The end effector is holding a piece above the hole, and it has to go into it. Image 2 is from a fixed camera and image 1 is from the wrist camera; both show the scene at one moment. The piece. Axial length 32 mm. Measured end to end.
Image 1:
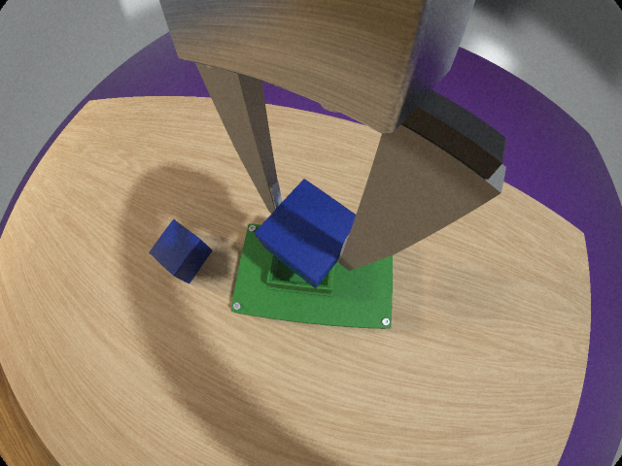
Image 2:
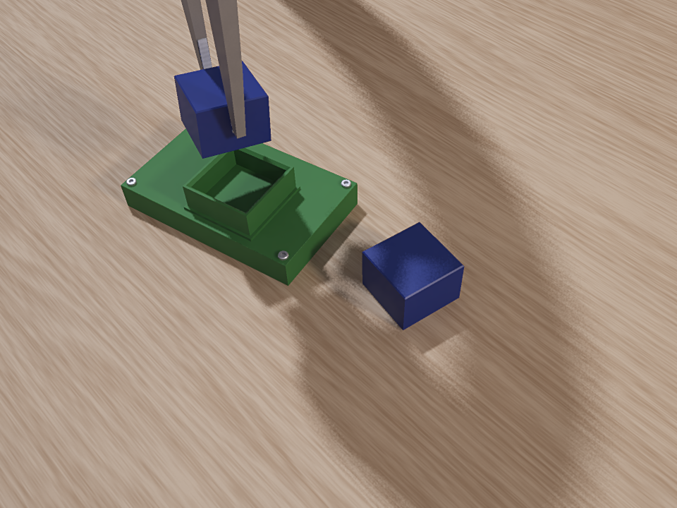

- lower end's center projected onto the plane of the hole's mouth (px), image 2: (233, 171)
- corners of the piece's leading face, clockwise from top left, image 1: (305, 203), (353, 238), (315, 287), (266, 247)
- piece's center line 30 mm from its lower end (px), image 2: (220, 88)
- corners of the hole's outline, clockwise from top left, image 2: (190, 184), (232, 145), (286, 168), (245, 210)
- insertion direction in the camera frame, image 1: [0.00, 0.41, 0.91]
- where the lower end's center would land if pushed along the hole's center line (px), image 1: (310, 258)
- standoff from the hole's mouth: 33 mm
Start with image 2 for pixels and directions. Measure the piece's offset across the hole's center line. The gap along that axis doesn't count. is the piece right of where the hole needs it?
no
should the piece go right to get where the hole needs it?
yes
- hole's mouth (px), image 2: (238, 176)
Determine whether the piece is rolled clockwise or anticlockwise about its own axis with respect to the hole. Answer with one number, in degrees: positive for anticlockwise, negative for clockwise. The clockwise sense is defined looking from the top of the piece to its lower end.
-32
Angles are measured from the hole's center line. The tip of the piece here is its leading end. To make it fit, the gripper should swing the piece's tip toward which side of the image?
Right
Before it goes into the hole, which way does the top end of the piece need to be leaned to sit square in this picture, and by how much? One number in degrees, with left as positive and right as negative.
4°
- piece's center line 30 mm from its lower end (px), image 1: (310, 228)
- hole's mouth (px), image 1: (303, 255)
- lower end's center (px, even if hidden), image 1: (310, 243)
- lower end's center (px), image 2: (225, 131)
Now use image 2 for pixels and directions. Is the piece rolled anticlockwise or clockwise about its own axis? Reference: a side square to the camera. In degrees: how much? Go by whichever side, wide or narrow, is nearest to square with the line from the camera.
anticlockwise, 15°
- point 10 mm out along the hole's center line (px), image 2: (236, 165)
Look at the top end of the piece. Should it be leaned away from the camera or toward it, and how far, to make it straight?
Toward the camera, 5 degrees
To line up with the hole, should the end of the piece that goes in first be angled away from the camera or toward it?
away
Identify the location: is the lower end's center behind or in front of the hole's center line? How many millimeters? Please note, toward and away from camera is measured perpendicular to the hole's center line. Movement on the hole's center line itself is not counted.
behind, 6 mm
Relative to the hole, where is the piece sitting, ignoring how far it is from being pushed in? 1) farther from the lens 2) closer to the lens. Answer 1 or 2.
1
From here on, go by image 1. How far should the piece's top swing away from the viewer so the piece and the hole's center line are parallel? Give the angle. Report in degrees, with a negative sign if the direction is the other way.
6
